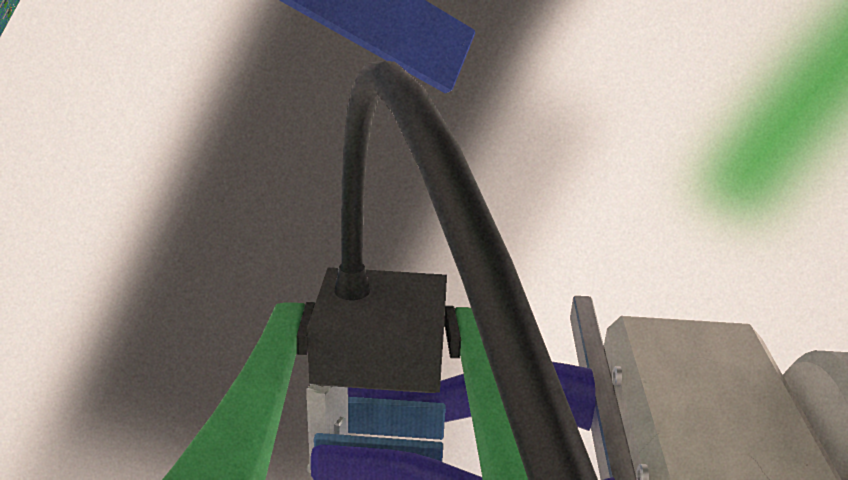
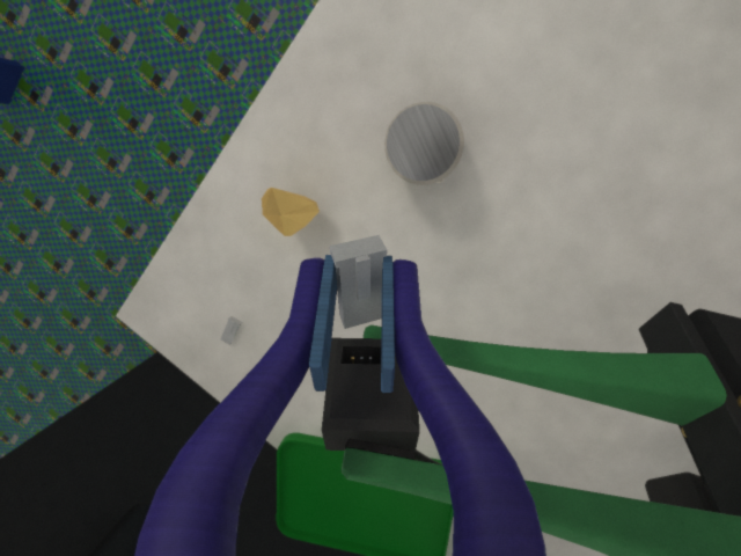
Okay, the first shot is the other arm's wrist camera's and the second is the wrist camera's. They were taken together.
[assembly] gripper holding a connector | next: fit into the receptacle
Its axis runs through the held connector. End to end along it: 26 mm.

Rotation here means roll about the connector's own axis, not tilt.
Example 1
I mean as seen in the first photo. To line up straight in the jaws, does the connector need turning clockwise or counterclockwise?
Counterclockwise
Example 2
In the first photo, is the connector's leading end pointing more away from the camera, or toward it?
Toward
